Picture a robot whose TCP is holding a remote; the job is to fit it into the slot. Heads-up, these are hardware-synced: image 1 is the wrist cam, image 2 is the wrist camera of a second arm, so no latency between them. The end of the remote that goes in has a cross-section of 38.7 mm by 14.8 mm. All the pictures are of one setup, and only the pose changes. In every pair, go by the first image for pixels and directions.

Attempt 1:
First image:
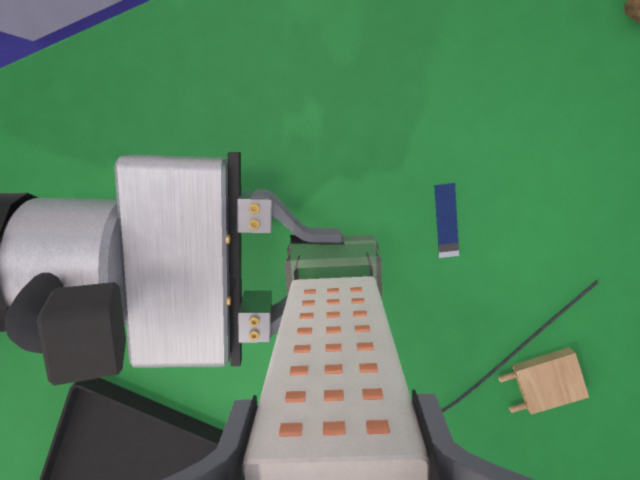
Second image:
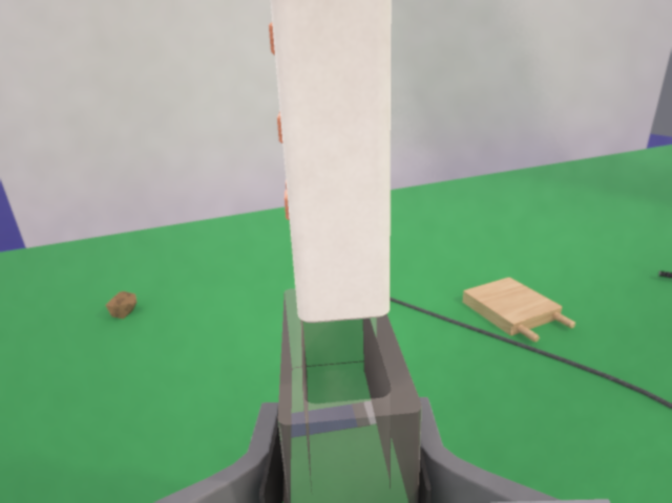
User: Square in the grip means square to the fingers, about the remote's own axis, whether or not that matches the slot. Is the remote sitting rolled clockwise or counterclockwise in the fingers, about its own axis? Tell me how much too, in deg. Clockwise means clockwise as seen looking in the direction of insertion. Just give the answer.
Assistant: 0°
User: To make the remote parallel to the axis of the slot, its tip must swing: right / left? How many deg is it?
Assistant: 0°
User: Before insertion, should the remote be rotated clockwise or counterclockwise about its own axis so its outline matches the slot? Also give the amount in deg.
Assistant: 0°
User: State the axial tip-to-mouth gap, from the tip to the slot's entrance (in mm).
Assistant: 15.4 mm

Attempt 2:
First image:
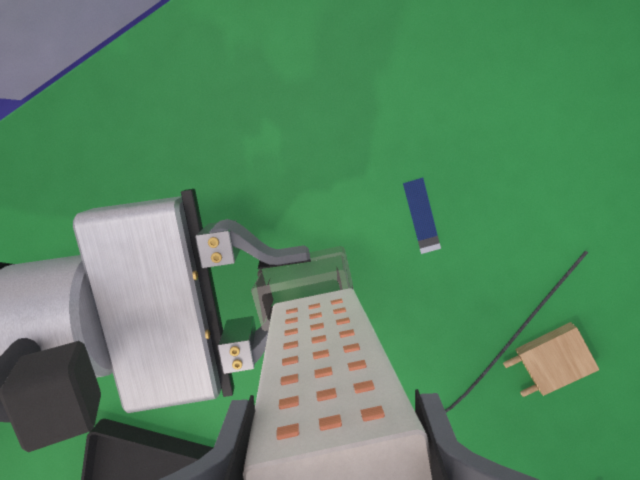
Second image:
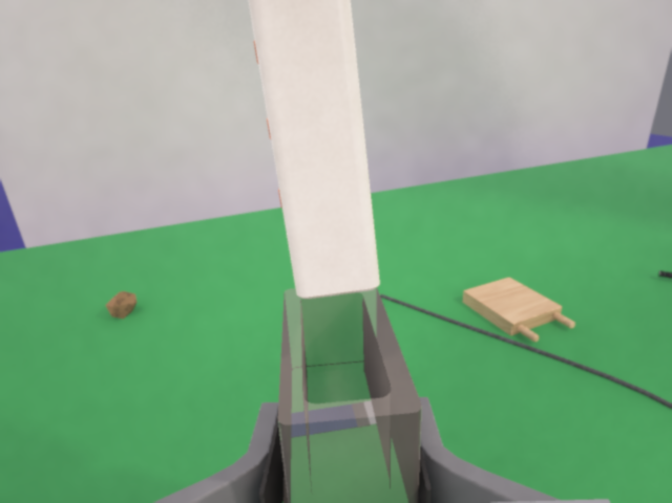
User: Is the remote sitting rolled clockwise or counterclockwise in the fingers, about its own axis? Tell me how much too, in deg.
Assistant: counterclockwise, 8°
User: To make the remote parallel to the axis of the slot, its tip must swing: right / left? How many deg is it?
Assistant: right, 4°
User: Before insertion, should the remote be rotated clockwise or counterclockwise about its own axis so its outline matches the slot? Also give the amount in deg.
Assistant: counterclockwise, 2°
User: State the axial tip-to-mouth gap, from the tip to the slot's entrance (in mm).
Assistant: 14.1 mm

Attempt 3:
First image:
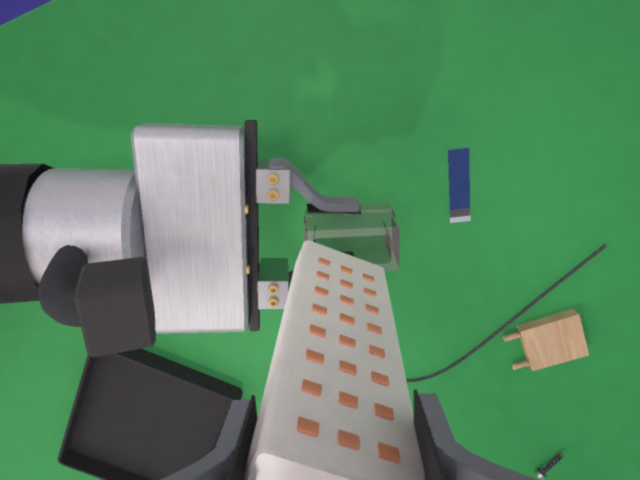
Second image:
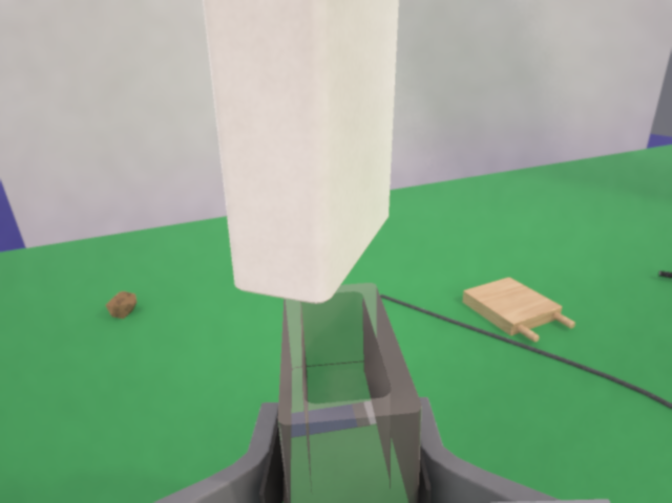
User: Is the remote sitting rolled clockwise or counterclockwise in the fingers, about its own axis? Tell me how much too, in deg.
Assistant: clockwise, 24°
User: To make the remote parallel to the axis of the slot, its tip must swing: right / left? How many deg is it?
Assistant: left, 2°
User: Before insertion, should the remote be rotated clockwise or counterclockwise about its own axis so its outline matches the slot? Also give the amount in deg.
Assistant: counterclockwise, 24°
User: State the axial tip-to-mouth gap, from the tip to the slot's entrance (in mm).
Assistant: 23.4 mm
